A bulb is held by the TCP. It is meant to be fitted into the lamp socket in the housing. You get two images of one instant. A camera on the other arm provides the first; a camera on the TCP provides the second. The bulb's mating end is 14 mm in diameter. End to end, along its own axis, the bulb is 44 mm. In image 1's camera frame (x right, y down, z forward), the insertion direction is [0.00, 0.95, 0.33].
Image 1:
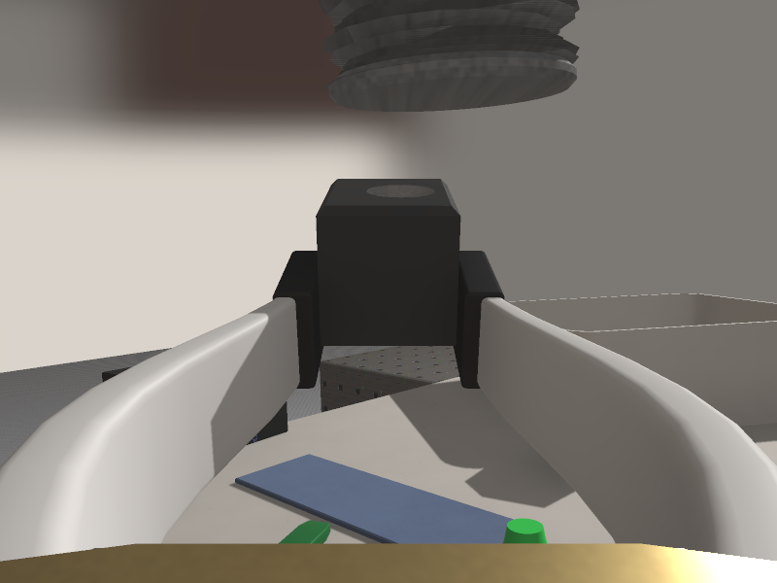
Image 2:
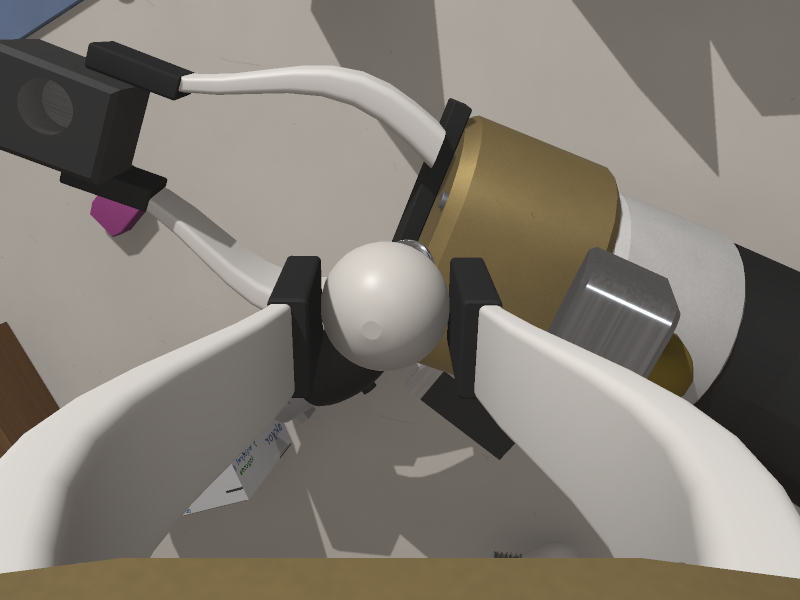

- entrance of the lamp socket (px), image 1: (400, 190)
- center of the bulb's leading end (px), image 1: (451, 96)
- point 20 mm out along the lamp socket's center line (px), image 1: (401, 93)
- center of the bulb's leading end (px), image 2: (408, 264)
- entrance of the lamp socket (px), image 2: (45, 106)
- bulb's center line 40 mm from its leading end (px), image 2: (376, 322)
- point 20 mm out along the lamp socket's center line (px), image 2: (6, 114)
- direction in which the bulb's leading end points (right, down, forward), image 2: [0.17, -0.34, 0.92]
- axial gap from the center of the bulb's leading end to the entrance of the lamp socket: 24 mm
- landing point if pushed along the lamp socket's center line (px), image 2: (406, 238)
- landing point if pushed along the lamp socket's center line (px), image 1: (439, 474)

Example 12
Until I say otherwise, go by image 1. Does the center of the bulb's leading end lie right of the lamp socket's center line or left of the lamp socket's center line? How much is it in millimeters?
right, 4 mm

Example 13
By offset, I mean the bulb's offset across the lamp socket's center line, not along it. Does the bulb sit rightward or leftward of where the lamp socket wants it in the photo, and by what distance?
Rightward, 4 mm

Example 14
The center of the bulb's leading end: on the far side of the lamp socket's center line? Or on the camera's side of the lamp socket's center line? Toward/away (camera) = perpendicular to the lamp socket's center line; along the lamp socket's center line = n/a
camera's side

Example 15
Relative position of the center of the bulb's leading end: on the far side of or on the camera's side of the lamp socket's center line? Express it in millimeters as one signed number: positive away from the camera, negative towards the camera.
-103

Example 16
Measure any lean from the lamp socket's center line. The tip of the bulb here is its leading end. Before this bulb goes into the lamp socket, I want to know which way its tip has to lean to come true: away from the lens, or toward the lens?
Away from the lens

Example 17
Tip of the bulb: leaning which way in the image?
Right

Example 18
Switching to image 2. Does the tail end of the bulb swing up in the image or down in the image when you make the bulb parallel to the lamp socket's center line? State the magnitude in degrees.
down, 1°
